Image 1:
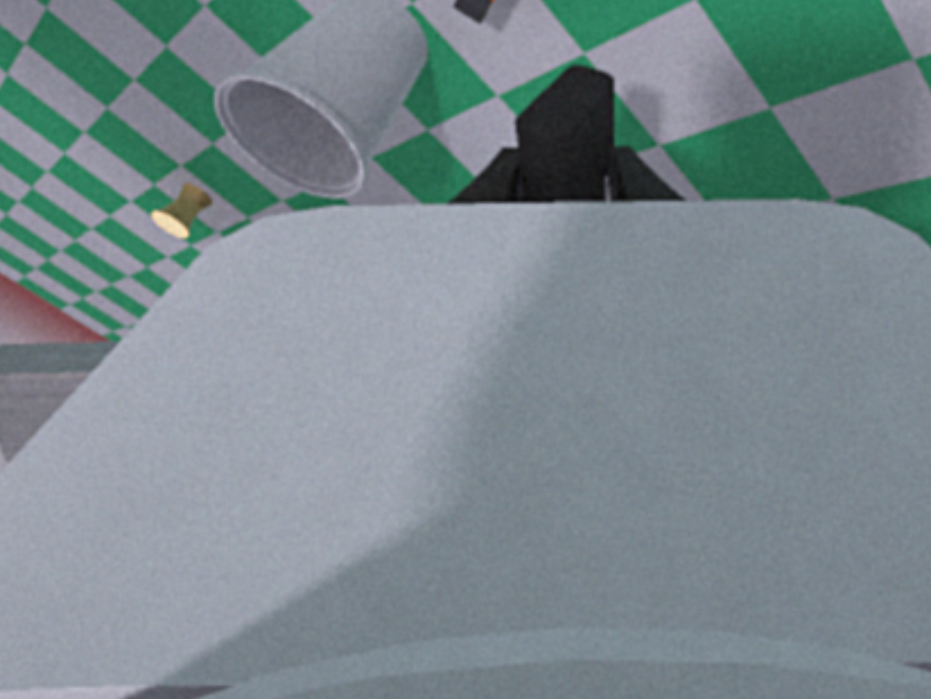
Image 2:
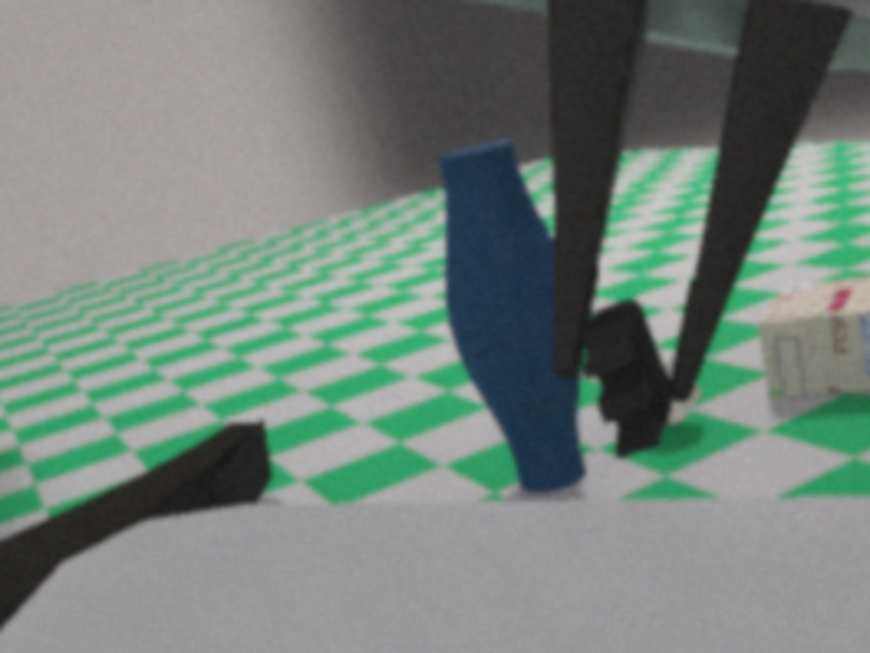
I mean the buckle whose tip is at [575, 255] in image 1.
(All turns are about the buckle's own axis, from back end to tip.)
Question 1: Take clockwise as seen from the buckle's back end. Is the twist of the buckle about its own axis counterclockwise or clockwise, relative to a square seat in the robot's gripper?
clockwise
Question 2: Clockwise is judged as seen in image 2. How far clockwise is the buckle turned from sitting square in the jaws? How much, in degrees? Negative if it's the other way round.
-31
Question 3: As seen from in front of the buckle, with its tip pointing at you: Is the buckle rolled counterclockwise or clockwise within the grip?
counterclockwise
